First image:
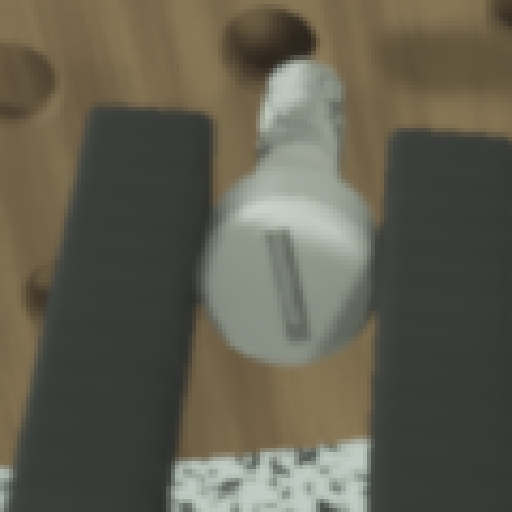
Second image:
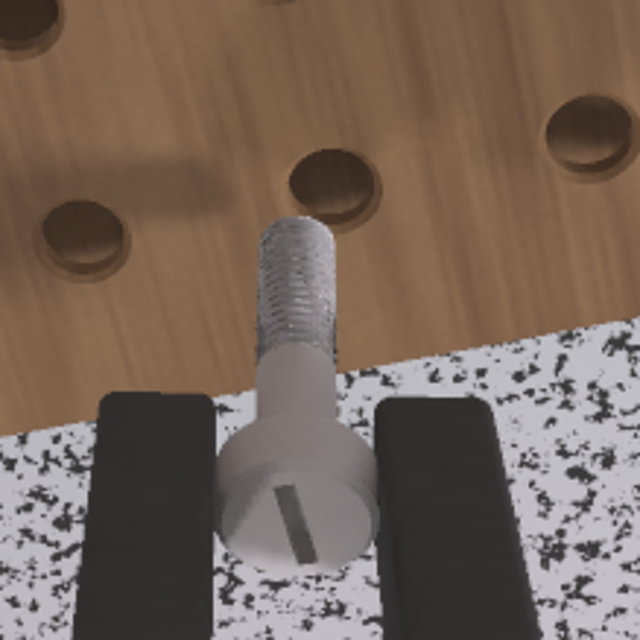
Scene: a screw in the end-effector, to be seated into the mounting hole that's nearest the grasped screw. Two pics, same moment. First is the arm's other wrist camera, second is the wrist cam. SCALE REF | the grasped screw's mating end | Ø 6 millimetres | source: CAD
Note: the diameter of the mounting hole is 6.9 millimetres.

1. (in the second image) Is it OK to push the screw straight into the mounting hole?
No. Tilt the screw's tail end 10 deg closer to the camera, pivoting on its leading end. Move the screw 2.9 mm right and 0.6 mm closer to the camera. Then guide it straight in.
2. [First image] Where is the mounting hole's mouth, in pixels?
(272, 50)
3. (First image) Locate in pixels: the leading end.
(305, 96)
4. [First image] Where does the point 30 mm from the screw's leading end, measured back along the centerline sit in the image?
(288, 284)
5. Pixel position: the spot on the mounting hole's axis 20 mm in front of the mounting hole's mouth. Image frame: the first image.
(254, 203)
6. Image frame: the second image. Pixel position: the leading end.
(296, 243)
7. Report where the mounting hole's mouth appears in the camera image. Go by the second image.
(331, 190)
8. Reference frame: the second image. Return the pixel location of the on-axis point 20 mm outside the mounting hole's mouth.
(338, 320)
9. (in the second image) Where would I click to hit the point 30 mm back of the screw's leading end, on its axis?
(296, 522)
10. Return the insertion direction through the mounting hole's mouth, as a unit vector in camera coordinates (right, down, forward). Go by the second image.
[0.05, -0.50, 0.86]
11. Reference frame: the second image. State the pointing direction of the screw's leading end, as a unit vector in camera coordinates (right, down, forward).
[0.06, -0.65, 0.76]
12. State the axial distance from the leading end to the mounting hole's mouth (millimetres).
7.2 mm
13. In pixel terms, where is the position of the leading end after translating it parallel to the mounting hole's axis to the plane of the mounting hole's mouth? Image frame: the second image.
(295, 199)
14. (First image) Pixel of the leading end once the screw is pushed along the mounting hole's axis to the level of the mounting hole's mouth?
(310, 44)
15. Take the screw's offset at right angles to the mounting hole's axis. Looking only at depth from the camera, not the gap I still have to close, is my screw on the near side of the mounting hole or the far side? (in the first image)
It's on the near side.
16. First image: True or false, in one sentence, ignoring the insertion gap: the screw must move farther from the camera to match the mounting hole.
True, it must move farther from the camera.
